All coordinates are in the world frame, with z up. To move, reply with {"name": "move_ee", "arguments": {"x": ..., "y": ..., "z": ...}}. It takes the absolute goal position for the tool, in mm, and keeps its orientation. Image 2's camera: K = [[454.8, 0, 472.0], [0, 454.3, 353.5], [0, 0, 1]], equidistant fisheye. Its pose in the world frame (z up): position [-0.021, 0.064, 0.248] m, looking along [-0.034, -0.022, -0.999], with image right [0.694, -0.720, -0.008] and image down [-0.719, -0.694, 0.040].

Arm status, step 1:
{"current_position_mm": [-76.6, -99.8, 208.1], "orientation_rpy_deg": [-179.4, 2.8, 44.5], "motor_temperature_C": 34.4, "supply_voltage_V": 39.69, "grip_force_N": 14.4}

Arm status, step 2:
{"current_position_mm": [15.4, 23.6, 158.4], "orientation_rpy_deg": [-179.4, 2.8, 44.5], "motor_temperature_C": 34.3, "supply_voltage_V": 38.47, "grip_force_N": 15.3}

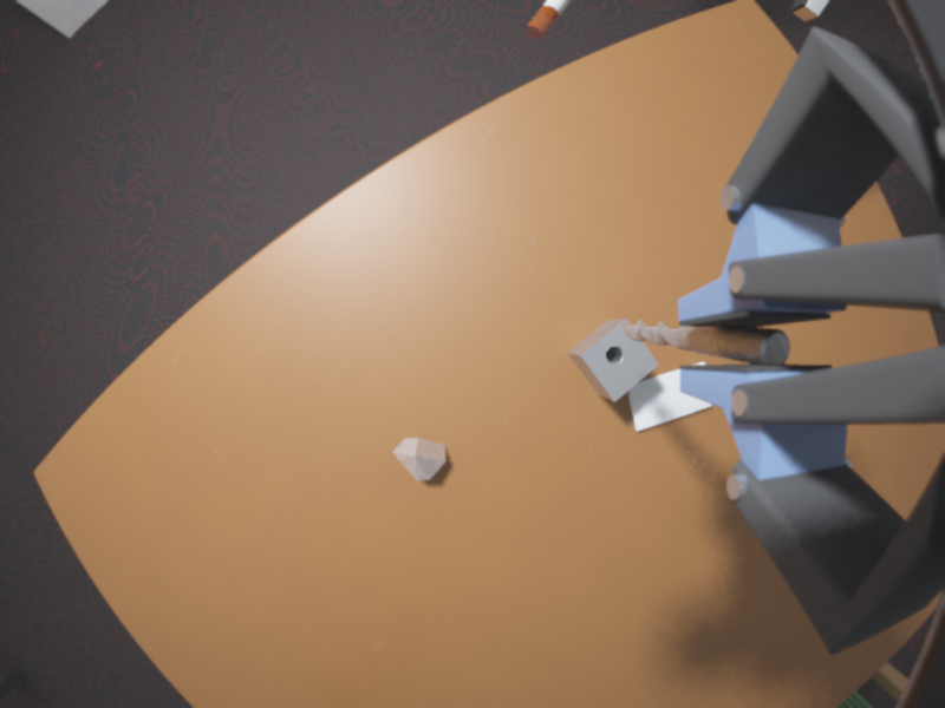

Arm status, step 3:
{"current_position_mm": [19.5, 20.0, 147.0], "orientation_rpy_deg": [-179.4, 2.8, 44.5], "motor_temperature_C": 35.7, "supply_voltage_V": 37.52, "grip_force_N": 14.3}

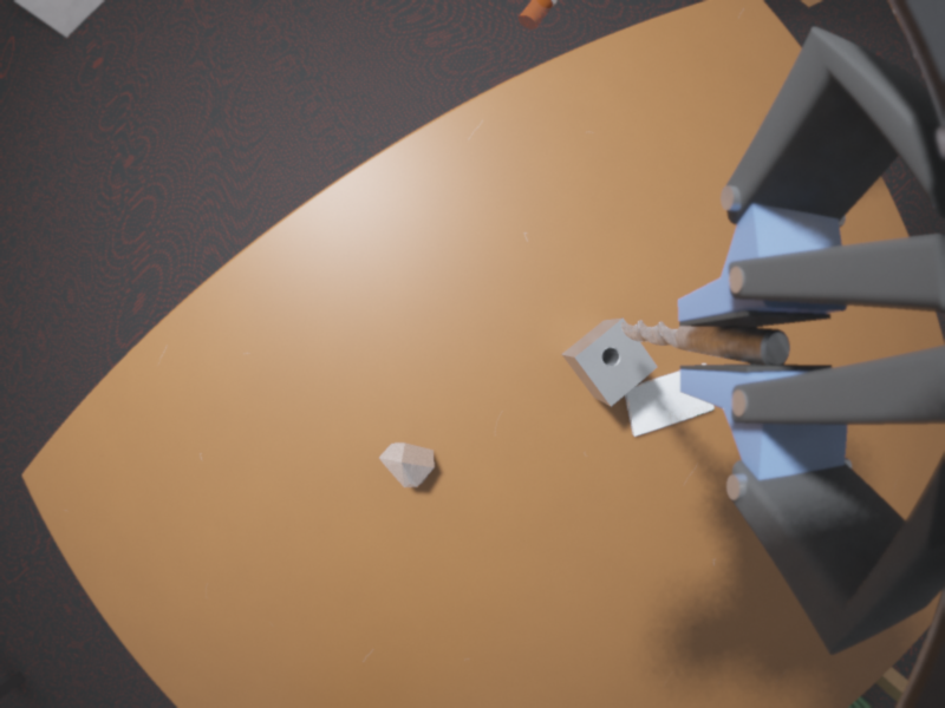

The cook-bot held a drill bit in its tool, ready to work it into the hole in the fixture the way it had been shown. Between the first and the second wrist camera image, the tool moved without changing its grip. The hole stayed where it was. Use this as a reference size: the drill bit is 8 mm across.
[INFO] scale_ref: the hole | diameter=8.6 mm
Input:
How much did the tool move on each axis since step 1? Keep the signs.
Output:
[96.1, 119.8, -61.1]
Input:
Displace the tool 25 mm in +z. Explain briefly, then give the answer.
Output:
Now at [19.5, 20.0, 147.0]
Move by [0.0, 0.0, 25.0]
x: 19.5 + 0.0 = 19.5
y: 20.0 + 0.0 = 20.0
z: 147.0 + 25.0 = 172.0
So: {"name": "move_ee", "arguments": {"x": 19.5, "y": 20.0, "z": 172.0}}
